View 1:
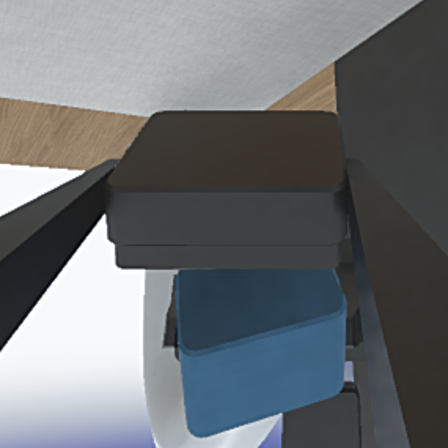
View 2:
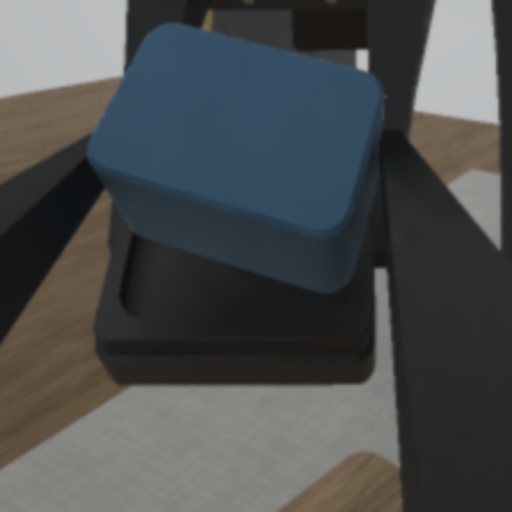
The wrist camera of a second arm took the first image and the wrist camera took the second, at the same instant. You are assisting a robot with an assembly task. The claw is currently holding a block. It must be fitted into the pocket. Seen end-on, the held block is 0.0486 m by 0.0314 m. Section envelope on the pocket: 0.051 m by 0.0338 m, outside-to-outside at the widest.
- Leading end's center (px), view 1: x=258, y=286
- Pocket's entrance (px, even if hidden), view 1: x=238, y=218
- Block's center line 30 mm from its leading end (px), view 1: x=261, y=359
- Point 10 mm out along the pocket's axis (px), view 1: x=238, y=248
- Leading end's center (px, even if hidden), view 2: x=257, y=188
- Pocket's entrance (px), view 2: x=240, y=239
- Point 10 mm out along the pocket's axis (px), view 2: x=236, y=218
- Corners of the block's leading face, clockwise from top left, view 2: x=185, y=99, x=381, y=152, x=343, y=296, x=124, y=227
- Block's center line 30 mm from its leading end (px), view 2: x=241, y=125
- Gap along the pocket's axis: 0.023 m
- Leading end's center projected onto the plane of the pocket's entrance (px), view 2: x=265, y=239
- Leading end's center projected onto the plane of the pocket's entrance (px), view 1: x=257, y=218
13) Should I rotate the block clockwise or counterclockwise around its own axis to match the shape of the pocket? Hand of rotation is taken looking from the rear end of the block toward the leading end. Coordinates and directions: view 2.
Counterclockwise
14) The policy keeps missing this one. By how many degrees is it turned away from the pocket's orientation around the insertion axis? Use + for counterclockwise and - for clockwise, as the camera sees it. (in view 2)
-16.1°
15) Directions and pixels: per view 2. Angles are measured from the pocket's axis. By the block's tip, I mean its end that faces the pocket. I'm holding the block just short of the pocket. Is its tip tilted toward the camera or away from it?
Away from the camera.
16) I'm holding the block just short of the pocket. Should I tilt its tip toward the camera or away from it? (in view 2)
Toward the camera.
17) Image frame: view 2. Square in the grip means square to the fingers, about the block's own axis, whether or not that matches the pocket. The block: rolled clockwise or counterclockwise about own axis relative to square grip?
Clockwise
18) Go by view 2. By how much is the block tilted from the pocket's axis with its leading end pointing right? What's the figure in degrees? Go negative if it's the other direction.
2.0
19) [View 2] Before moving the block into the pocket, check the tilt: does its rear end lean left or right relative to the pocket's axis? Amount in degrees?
Left, 2.0°
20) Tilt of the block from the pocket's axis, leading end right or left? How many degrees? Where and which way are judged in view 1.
Left, 1.1°
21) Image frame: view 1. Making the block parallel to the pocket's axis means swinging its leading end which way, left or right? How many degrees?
Right, 1.1°
